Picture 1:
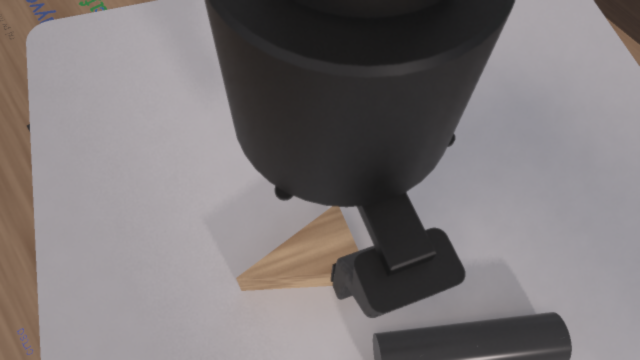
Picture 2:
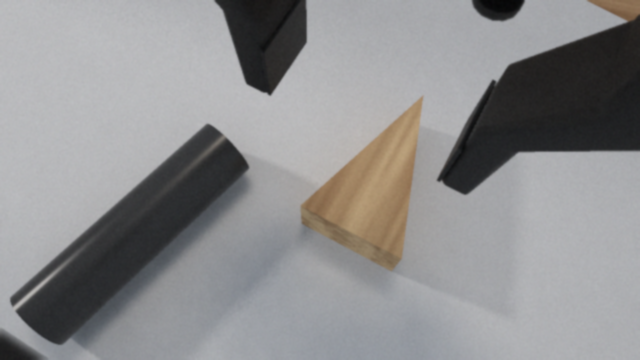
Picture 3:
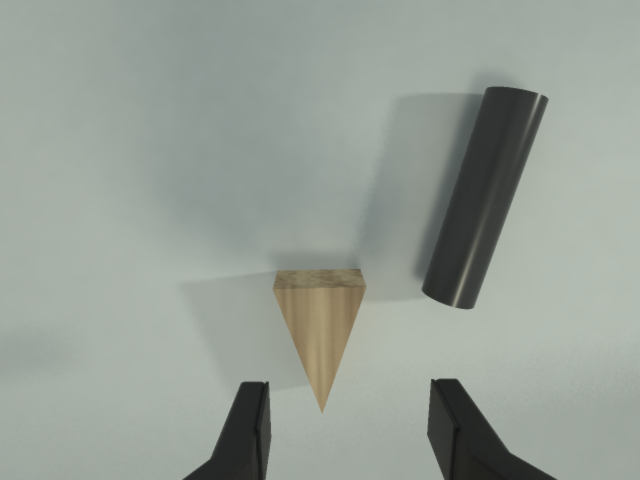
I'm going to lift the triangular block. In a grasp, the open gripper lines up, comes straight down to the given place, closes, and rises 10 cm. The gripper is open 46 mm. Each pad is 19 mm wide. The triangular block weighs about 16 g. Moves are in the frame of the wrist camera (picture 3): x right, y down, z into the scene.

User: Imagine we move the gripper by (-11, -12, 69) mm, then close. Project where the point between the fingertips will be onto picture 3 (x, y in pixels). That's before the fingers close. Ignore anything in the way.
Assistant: (315, 319)

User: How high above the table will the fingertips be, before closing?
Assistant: 7 mm

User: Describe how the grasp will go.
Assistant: It's held firmly, and lifts cleanly.
